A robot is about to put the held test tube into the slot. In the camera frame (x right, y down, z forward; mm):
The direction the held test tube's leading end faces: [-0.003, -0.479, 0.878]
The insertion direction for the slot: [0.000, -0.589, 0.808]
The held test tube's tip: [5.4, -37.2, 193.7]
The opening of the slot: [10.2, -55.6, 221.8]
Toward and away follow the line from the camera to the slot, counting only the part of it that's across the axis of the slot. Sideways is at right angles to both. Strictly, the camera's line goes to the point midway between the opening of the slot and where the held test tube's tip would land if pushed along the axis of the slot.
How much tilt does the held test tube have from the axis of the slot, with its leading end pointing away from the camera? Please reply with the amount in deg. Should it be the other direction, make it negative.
7
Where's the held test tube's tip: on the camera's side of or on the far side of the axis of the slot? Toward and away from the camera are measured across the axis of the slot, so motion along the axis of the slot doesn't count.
camera's side
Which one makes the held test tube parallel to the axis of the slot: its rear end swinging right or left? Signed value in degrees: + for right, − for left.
-1
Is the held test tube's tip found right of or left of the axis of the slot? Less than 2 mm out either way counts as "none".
left
